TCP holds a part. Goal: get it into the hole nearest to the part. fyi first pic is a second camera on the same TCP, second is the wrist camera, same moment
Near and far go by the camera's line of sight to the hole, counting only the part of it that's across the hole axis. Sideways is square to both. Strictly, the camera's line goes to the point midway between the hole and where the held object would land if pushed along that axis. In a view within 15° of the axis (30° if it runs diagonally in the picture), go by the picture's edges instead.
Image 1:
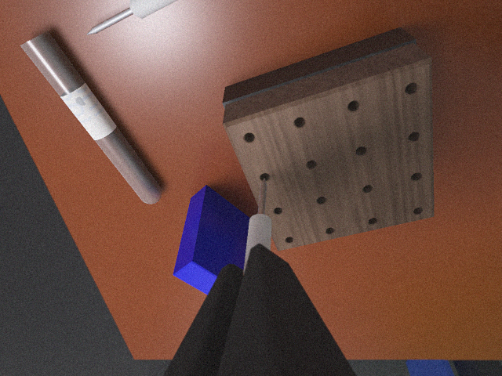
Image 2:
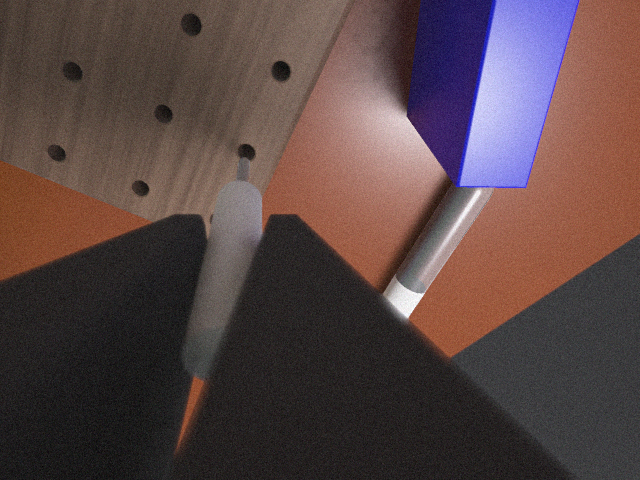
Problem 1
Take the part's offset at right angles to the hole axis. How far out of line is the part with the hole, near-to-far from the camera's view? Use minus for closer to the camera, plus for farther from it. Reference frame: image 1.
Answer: -0.6 mm

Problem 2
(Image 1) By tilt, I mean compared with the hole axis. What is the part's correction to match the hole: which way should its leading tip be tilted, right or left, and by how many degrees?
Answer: Left, 4 degrees

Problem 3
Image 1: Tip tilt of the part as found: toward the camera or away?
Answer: As found, the tip is tilted 4° toward the camera.
